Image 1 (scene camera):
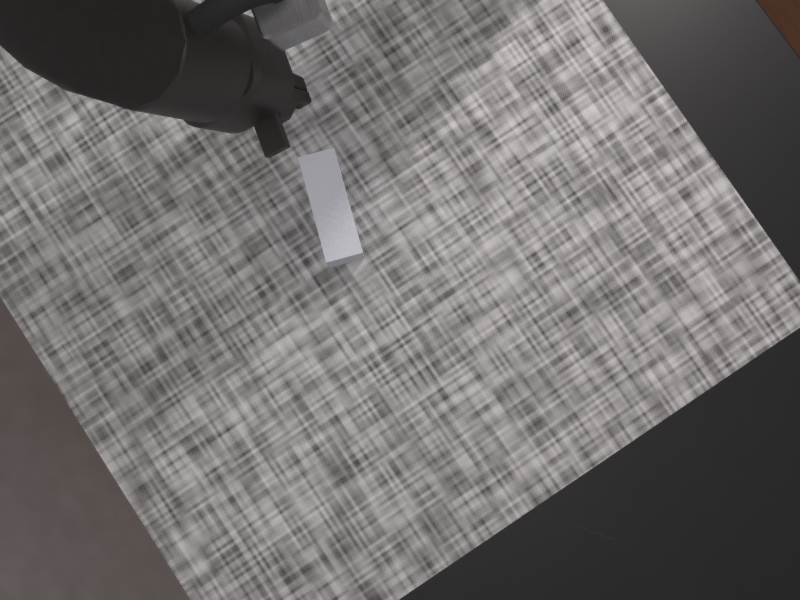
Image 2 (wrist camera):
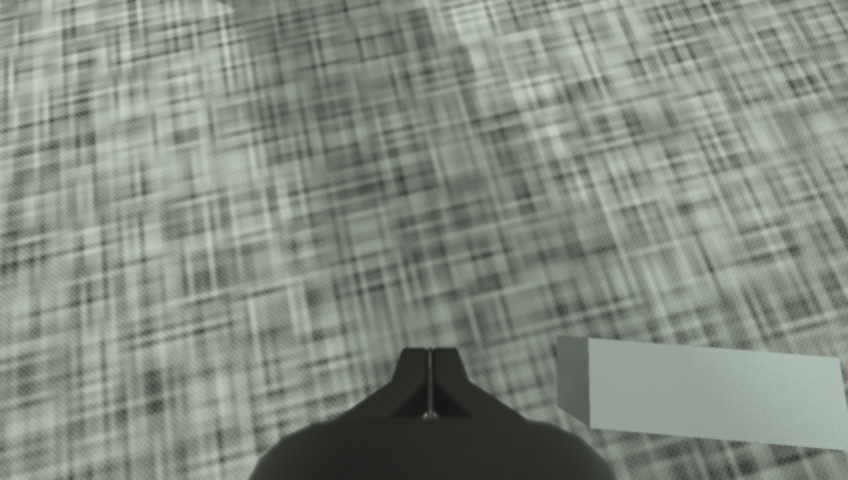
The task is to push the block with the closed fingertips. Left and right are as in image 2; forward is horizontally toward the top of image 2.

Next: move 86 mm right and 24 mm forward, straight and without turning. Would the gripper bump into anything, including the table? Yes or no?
Yes

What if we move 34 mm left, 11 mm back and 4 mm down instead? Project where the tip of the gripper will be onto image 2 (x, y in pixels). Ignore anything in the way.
(325, 396)

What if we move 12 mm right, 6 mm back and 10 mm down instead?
(465, 379)
